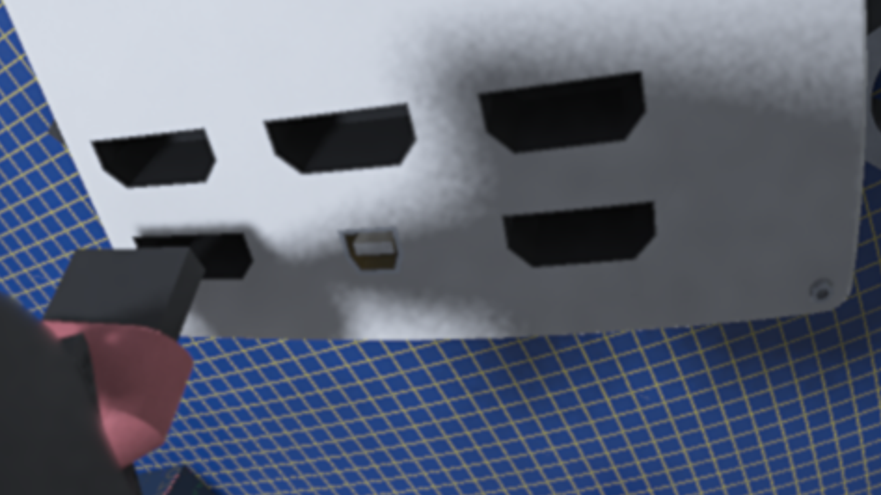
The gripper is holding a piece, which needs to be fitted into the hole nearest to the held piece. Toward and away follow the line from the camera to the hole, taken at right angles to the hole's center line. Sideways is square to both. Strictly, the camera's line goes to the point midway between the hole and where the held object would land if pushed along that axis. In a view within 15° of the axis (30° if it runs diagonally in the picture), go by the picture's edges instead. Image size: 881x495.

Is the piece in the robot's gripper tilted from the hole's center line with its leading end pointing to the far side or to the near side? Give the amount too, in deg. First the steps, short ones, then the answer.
If it were straight, the piece would be seen about 49° from end-on
It's seen about 61° from end-on
Its rear end leans 61 - 49 = 12° to the far side, so its leading end points to the near side
So: 12° to the near side
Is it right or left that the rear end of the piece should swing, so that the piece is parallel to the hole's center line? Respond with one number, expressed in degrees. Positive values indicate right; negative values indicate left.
-12
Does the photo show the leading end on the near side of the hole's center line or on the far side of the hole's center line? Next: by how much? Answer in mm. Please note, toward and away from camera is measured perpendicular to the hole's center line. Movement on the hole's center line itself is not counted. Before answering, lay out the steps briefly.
Leading end at (144, 265), hole at (194, 257)
Gap along the axis ≈ 10.2 mm
Pushed straight in, it lands at (170, 229)
Its miss has a component of 9.0 px to the near side
Scale that way ≈ 3.91 px/mm
Offset = 9.0 / 3.91 = 2.3 mm
So: 2.3 mm to the near side
